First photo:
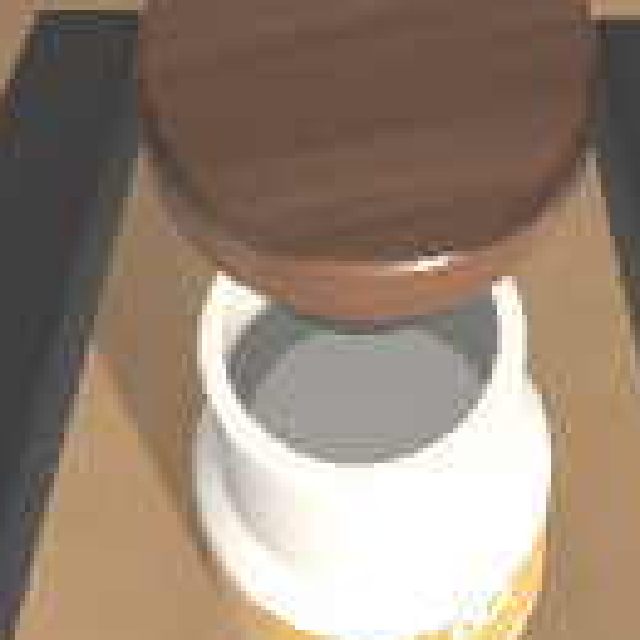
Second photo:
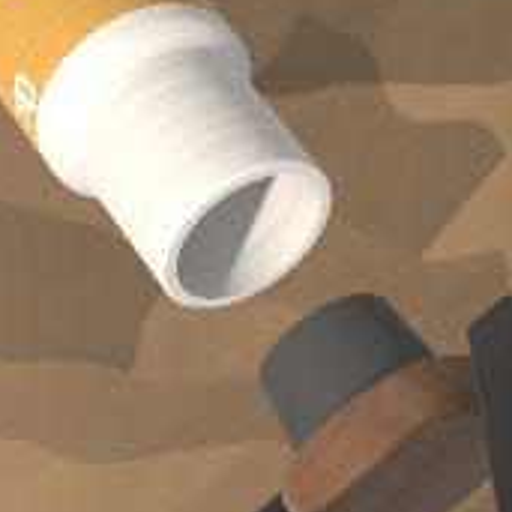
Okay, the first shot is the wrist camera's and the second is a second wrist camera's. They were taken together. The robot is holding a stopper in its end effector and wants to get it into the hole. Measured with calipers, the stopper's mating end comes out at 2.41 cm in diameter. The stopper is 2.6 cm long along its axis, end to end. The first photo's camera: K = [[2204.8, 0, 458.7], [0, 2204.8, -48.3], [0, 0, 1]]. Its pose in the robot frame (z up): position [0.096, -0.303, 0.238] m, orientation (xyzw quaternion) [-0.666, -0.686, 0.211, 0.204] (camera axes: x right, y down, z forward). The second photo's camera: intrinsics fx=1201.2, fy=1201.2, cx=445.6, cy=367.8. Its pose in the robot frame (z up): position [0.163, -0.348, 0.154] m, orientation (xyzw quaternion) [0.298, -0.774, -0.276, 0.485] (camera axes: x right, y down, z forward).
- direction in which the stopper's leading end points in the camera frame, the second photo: [-0.55, -0.74, 0.39]

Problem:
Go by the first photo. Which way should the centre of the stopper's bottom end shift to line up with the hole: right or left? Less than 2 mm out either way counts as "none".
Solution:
none

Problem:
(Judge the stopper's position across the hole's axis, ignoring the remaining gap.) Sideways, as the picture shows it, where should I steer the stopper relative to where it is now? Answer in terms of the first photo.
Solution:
Further left
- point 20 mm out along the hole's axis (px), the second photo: [324, 334]
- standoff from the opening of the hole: 21.0 mm
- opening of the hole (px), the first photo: [360, 332]

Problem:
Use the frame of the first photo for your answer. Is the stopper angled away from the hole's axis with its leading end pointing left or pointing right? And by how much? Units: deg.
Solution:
left, 2.4 deg
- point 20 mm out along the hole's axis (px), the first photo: [351, 229]
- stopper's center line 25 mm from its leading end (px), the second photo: [420, 483]
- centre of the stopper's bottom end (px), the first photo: [366, 210]
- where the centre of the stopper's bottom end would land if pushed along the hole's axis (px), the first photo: [375, 319]
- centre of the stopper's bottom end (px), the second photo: [326, 346]
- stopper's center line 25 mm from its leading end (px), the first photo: [368, 56]

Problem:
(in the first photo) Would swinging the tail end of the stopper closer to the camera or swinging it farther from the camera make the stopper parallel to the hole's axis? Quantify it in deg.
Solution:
farther, 1.6 deg
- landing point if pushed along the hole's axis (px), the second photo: [249, 246]
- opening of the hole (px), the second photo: [250, 238]

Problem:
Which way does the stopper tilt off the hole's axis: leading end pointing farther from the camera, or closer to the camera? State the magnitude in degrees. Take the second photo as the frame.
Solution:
farther, 0.7 deg

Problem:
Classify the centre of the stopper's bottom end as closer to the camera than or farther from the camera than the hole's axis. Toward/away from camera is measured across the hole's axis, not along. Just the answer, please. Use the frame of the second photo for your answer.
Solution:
farther
